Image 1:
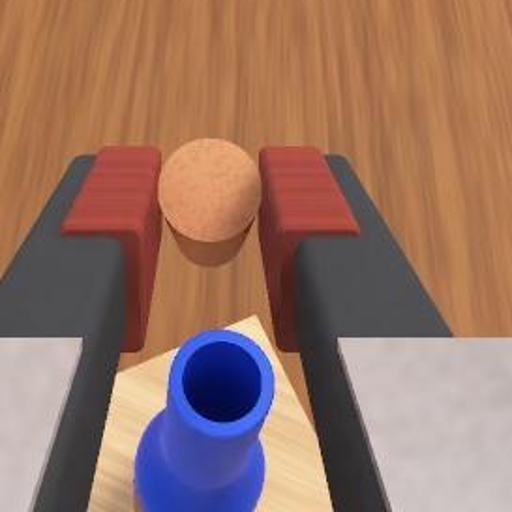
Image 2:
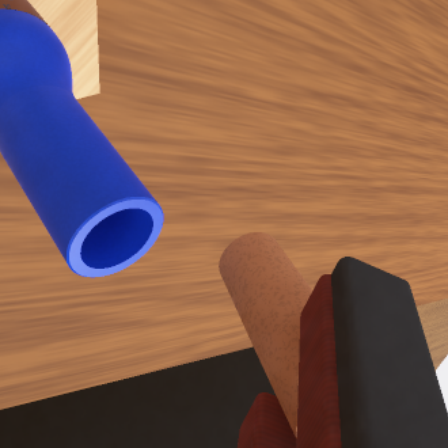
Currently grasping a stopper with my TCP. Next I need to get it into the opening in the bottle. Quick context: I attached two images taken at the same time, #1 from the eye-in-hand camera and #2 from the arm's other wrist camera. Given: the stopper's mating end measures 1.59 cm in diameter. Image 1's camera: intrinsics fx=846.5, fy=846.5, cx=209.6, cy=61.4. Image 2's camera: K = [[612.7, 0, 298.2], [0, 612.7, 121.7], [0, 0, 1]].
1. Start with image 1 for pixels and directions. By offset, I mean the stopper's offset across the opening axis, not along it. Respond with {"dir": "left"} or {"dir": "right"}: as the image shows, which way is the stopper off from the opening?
{"dir": "left"}
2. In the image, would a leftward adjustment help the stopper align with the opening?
No
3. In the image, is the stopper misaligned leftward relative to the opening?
Yes
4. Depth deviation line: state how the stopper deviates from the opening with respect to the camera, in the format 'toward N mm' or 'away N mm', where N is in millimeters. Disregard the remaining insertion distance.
away 24.9 mm
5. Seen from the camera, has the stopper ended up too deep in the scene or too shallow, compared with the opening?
Too deep
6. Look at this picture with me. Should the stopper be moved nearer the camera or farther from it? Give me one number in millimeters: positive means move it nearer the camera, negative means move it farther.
+24.9 mm
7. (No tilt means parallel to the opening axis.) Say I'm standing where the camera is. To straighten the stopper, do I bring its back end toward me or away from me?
Away
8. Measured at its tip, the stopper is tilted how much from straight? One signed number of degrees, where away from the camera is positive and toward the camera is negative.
+19°
